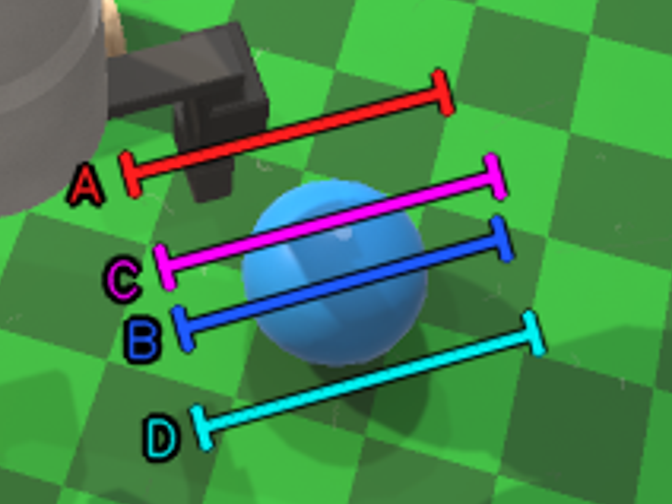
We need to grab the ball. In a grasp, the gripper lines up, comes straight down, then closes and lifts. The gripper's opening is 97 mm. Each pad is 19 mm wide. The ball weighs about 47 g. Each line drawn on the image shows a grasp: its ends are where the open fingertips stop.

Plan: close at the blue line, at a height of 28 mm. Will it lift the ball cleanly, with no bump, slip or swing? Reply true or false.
true
